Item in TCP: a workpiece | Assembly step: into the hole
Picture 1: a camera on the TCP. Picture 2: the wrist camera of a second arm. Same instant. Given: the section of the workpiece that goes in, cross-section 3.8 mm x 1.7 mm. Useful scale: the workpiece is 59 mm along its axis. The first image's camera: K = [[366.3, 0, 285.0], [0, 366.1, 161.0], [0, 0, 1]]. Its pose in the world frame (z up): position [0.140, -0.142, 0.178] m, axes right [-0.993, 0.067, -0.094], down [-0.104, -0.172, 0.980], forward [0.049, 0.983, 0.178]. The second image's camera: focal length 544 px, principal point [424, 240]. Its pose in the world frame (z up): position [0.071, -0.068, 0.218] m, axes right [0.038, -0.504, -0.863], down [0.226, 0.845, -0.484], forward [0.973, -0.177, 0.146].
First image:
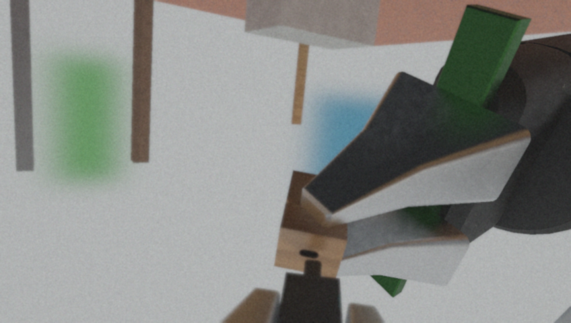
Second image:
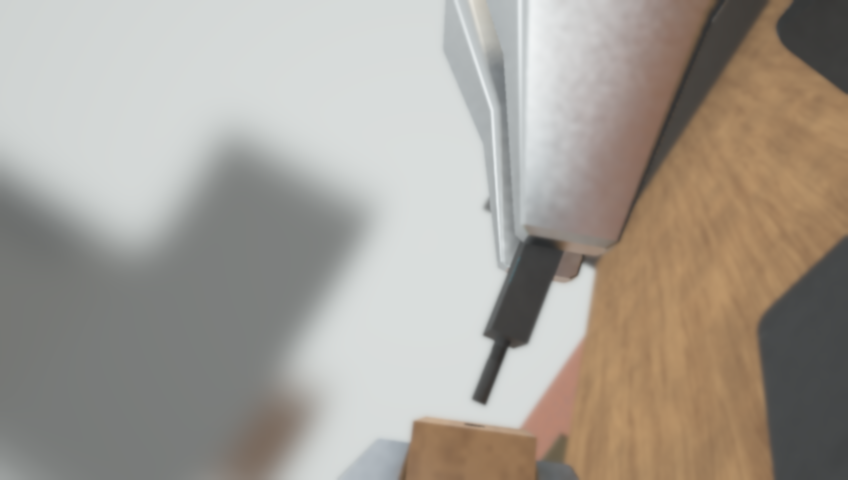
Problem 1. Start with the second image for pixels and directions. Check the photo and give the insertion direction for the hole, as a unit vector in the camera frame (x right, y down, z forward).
[-0.12, 0.96, -0.27]
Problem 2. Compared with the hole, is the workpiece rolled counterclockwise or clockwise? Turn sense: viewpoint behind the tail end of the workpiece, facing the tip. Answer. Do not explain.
Counterclockwise
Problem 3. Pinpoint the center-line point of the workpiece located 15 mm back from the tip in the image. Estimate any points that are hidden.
[525, 283]
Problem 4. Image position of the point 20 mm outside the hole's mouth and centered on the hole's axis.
[490, 257]
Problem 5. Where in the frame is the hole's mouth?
[474, 425]
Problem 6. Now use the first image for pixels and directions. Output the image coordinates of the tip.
[313, 263]
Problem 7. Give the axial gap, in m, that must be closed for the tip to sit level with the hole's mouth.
0.0025 m
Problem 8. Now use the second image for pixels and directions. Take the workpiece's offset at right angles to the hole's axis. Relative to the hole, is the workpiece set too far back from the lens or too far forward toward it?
Too far forward toward the lens, 1.1 mm.
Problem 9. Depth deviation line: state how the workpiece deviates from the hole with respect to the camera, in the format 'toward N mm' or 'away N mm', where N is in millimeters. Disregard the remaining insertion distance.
toward 1.1 mm
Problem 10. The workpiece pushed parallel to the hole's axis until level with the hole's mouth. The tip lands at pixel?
[476, 426]
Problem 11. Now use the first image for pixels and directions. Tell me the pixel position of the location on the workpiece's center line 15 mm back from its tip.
[310, 308]
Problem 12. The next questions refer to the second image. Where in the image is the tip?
[478, 403]
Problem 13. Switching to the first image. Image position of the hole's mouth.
[308, 254]
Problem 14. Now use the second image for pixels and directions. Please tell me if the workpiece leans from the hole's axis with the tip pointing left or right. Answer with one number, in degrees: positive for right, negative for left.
-17
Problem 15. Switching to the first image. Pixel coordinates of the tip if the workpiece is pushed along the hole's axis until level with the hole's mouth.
[314, 254]
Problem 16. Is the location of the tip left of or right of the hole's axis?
Right
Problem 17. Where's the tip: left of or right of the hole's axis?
Right
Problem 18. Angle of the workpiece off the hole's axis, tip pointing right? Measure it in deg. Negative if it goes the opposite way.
-1
